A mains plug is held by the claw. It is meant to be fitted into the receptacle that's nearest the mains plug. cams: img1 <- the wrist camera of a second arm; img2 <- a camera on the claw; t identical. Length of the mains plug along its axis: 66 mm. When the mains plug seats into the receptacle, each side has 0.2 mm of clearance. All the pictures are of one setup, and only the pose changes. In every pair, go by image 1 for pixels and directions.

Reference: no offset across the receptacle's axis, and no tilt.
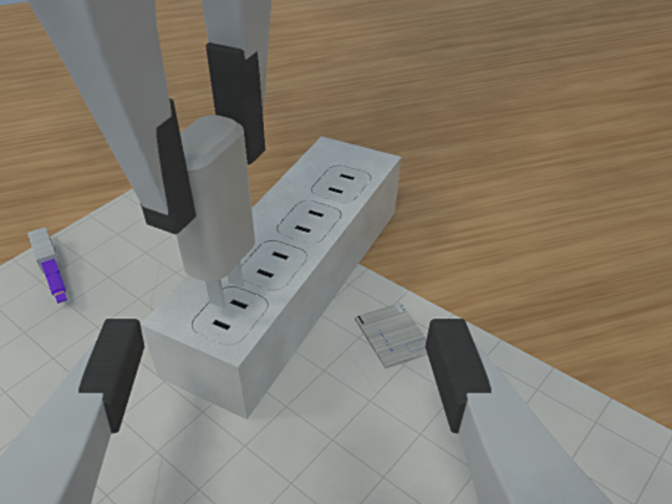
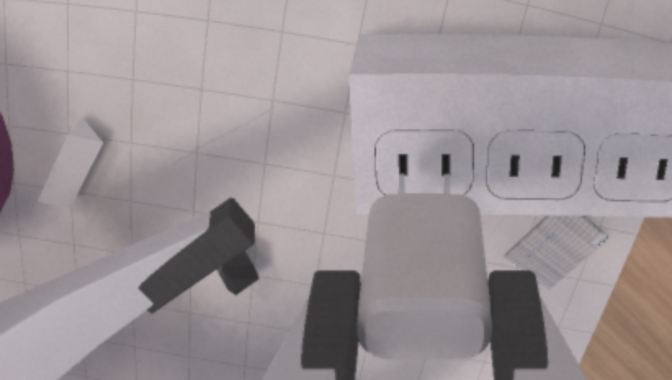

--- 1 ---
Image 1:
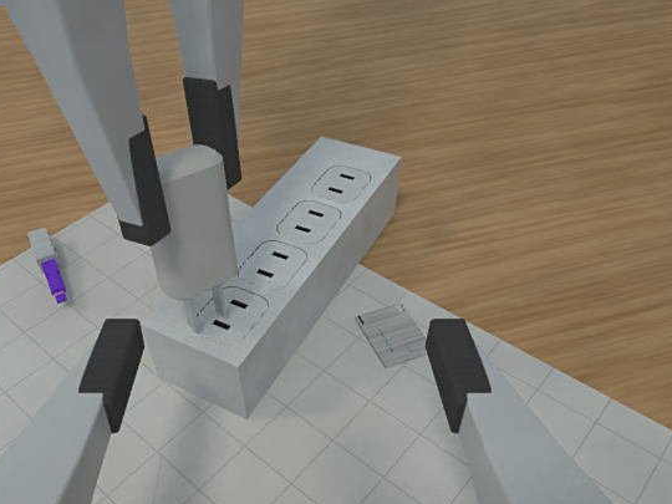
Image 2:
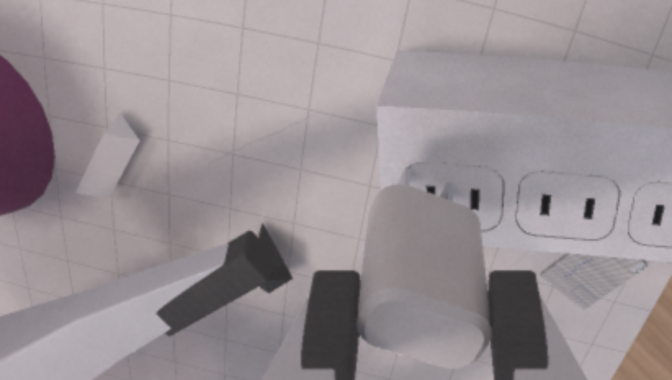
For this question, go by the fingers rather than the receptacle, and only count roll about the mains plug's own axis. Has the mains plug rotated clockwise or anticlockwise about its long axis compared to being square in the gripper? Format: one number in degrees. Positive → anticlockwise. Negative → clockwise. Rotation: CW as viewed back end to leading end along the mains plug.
-23
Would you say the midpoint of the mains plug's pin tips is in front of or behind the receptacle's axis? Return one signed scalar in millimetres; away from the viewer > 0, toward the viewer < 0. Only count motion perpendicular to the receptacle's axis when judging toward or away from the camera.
-2.6
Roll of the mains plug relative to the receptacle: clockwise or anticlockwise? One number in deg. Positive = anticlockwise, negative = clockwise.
-23
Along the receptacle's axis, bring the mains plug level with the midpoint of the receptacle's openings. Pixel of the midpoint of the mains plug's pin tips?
[208, 323]

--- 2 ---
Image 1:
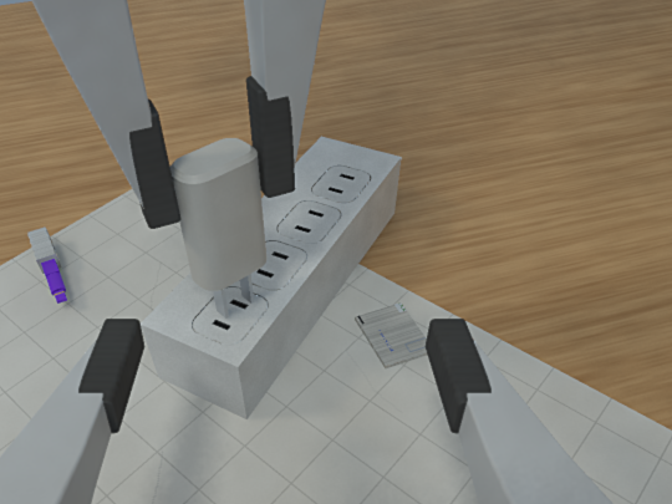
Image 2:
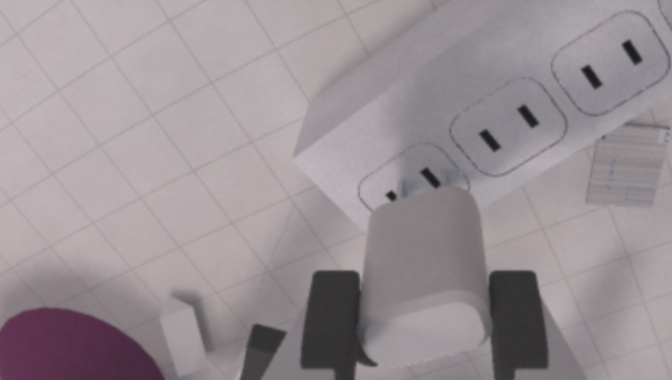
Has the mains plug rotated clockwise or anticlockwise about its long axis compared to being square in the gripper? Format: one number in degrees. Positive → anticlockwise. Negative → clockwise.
+18
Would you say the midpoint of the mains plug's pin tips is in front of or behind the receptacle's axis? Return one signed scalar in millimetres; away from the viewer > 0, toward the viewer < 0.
+3.1
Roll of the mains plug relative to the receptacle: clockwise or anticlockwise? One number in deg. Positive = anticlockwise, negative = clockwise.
-20
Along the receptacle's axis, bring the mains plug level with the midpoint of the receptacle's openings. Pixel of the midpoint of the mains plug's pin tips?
[235, 307]
